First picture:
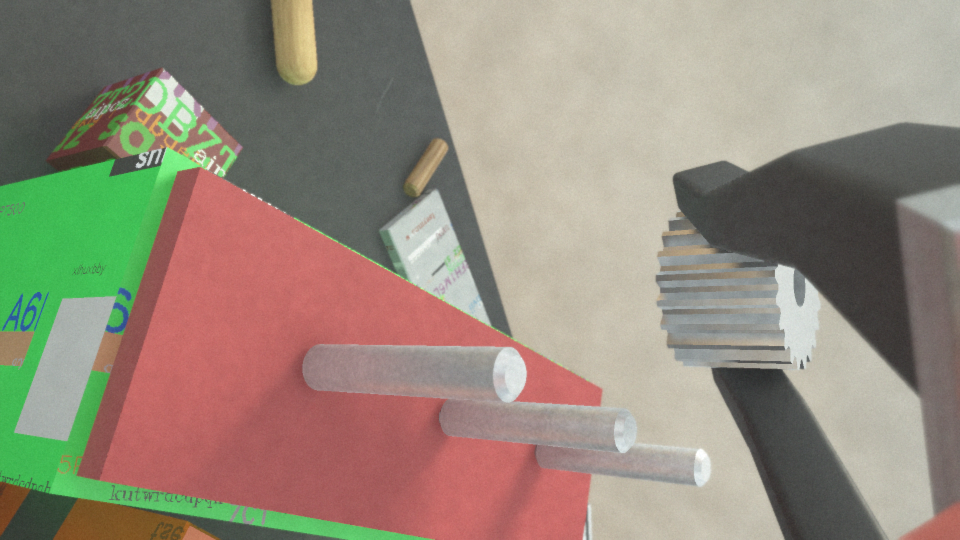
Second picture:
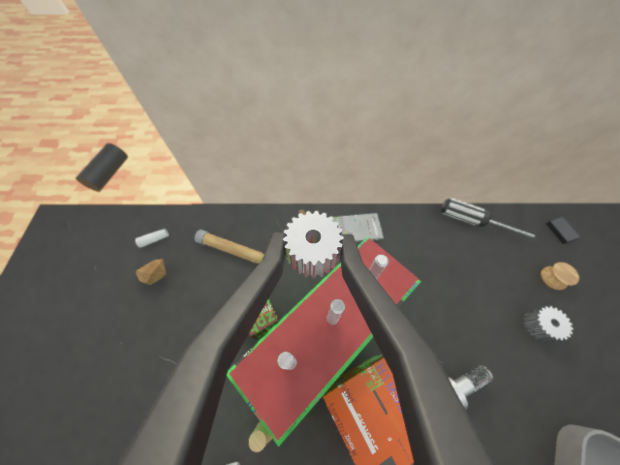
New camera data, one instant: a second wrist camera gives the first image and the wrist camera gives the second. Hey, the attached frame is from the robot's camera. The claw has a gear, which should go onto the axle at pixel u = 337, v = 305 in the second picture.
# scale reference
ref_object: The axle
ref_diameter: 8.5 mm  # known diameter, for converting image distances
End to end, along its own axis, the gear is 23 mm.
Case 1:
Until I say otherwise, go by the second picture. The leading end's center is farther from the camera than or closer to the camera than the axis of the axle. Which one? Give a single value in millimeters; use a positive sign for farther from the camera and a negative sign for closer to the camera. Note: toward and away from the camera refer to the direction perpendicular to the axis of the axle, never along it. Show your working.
The second picture: leading end at x=312, y=252, axle at x=337, y=305
The first picture: leading end at x=687, y=288, axle at x=630, y=431
Let g be the gap along the axis, d the offset away from the second picture's camera, and s the offset to the right in the second picture
s ≈ -20.0 mm
In the second picture it looks 23.0 mm out along the axis: 0.23 g + 0.94 d + 0.26 s = 23.0
In the first picture it looks 10.6 mm out along the axis: 0.9 g + 0.39 d + 0.19 s = 10.6
Solving: g = 3.4 mm, d = 29.2 mm
Answer: 29.2
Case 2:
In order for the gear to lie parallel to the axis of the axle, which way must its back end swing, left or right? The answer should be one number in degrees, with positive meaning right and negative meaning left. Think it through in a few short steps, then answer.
Leading end at x=312, y=252
20 mm back along its center line: x=313, y=238
If it were straight, that would be at x=313, y=238
The difference has a component of 0.1 px right
At about 1.77 px/mm, that's 0.1 / 1.77 = 0.1 mm
Its back end leans asin(0.1 / 20) = 0° that way
Answer: 0
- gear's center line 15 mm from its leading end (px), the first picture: x=759, y=286
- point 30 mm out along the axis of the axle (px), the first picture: x=793, y=444
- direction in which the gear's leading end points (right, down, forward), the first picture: [-0.81, 0.04, 0.59]
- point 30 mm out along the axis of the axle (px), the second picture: x=343, y=292
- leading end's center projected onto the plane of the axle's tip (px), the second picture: x=312, y=254
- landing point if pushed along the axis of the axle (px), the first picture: x=672, y=288
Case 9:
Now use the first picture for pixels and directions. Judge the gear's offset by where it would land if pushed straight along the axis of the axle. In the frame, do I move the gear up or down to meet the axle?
down
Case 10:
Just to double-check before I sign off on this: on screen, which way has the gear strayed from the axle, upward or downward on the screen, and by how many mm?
Upward, 28.8 mm
